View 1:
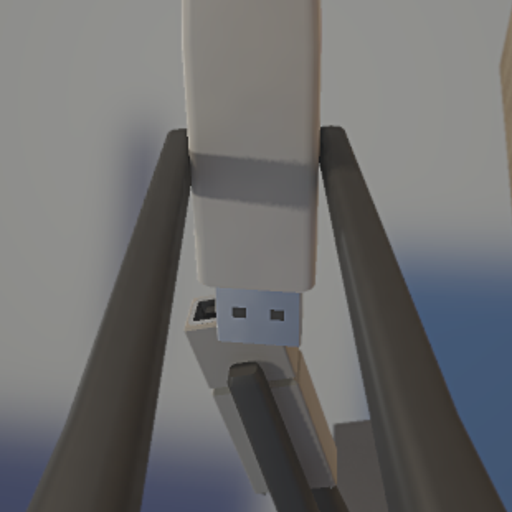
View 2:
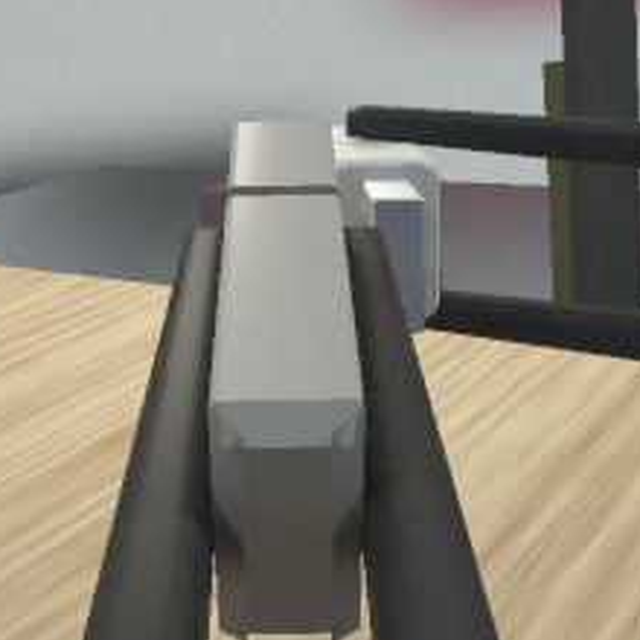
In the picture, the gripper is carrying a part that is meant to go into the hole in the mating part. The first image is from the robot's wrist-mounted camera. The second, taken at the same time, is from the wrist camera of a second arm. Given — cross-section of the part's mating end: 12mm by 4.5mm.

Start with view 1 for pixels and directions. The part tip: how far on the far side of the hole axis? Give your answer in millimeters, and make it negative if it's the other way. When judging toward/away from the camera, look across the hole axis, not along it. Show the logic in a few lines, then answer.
View 1: leading end at [260, 334], hole at [230, 305]
View 2: leading end at [398, 267], hole at [283, 206]
Let g be the gap along the axis, d the offset away from view 1's camera, and s the offset to the right in view 1
s ≈ 2.6 mm
In view 1 it looks -5.3 mm out along the axis: 0.8 g + 0.59 d - 0.01 s = -5.3
In view 2 it looks 9.8 mm across the axis (right is positive): -0.93 d - 0.37 s = 9.8
Solving: g = 1.9 mm, d = -11.6 mm
Final answer: -11.6
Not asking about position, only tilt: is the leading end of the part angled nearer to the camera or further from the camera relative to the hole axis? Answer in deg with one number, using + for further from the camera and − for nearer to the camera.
6
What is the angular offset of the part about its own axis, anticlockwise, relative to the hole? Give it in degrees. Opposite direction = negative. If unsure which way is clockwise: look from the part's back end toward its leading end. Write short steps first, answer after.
Across its leading end, its midline runs from [219, 331] to [301, 337]
Matched to the hole, that would run from [219, 331] to [301, 336]
So it's rolled about 0°
Final answer: 0
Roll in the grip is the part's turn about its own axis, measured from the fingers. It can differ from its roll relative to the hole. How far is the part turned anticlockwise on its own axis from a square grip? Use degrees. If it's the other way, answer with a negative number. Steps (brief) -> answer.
Across its leading end, its midline runs from [219, 331] to [301, 337]
Square in the fingers, that would run from [219, 334] to [301, 333]
So it's rolled about 8° clockwise
Final answer: -8
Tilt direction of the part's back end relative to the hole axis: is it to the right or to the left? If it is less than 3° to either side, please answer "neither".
right
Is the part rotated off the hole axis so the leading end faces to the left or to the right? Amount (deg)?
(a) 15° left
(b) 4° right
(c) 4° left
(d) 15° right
a
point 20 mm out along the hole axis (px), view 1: [190, 203]
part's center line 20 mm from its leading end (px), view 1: [258, 218]
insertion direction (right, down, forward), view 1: [0.29, 0.88, 0.36]
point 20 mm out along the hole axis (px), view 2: [282, 120]
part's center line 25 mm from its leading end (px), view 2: [373, 219]
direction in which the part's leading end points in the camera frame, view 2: [0.01, 0.16, -0.99]
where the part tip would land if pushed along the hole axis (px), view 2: [400, 278]
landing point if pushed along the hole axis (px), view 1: [264, 344]
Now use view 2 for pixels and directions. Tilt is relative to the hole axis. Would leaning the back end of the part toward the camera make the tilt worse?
No
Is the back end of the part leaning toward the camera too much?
No
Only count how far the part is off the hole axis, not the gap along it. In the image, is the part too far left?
No
